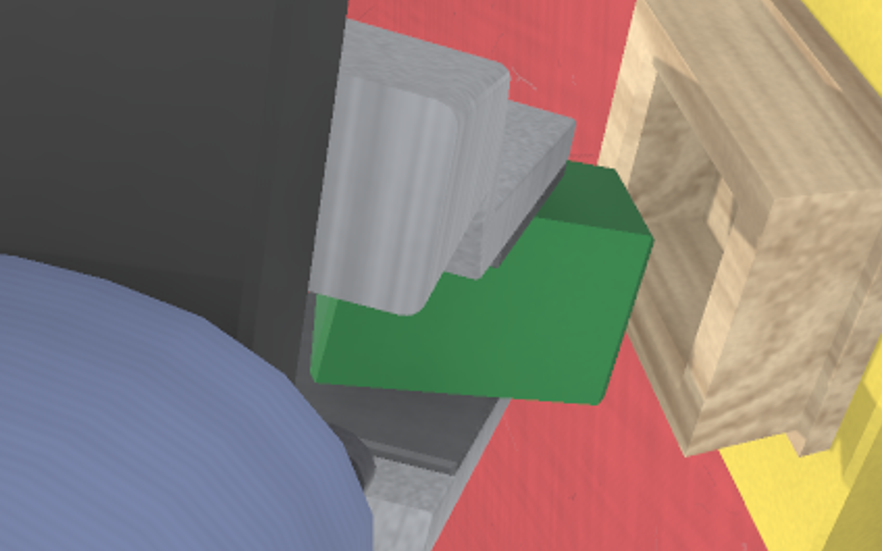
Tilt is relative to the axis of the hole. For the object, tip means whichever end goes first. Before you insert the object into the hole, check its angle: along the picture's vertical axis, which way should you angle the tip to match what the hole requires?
Up
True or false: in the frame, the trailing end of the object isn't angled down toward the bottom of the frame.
True
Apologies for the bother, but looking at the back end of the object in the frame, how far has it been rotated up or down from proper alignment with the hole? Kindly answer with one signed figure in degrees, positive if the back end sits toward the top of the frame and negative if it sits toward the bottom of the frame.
+15°
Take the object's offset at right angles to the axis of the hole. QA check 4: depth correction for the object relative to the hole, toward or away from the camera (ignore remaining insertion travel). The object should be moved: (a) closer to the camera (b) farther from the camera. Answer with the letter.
a
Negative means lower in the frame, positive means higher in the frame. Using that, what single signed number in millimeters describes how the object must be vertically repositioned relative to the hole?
+6 mm
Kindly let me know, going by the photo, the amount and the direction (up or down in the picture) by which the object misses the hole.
Down, 6 mm
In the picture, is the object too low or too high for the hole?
It's too low in the picture.
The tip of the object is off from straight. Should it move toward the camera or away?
away
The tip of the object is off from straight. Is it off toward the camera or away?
toward
